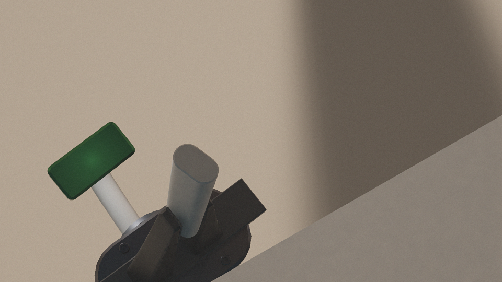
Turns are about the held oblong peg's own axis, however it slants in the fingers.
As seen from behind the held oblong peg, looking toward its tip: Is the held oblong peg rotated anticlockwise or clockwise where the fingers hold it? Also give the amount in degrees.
15 degrees clockwise
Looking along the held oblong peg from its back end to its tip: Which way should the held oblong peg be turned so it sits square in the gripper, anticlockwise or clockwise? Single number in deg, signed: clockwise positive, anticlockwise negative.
-15
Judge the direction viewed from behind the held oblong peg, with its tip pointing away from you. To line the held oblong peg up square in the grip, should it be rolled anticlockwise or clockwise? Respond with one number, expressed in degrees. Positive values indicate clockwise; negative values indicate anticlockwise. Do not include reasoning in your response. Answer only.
-15
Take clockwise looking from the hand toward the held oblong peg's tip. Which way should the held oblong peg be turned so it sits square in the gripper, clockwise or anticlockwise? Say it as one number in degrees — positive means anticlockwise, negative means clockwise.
+15
